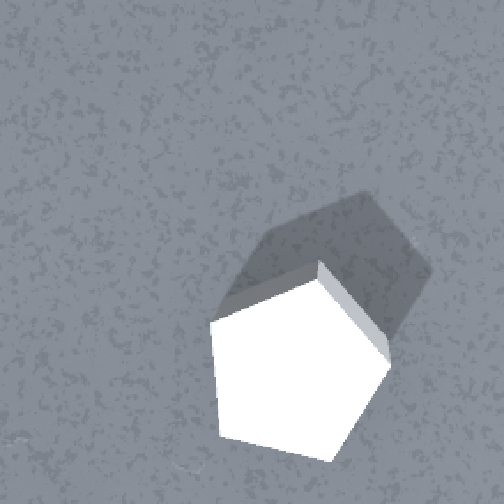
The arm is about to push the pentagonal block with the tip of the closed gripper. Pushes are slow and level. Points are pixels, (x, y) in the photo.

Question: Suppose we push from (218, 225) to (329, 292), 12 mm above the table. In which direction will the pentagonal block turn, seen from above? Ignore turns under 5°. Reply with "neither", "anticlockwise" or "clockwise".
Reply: clockwise
